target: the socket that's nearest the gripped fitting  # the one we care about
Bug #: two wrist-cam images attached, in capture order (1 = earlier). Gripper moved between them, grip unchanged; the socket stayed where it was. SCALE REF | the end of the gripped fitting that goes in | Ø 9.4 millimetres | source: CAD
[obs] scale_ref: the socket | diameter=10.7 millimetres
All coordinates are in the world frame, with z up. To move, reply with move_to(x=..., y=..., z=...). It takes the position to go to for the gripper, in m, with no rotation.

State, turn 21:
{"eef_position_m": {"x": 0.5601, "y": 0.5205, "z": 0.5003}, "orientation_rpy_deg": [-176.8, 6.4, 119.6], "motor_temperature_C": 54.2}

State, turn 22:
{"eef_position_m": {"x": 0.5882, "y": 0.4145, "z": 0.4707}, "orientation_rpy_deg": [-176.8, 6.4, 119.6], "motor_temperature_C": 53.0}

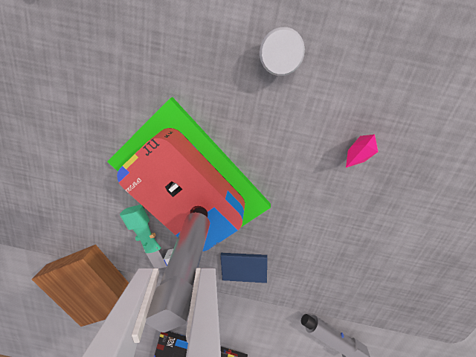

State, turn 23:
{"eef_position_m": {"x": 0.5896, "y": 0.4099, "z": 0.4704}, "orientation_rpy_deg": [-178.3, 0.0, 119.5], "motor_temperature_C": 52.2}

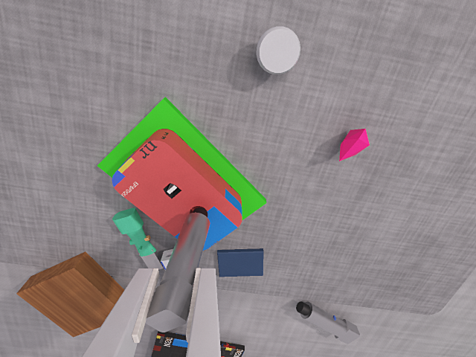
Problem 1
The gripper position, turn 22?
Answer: {"x": 0.5882, "y": 0.4145, "z": 0.4707}
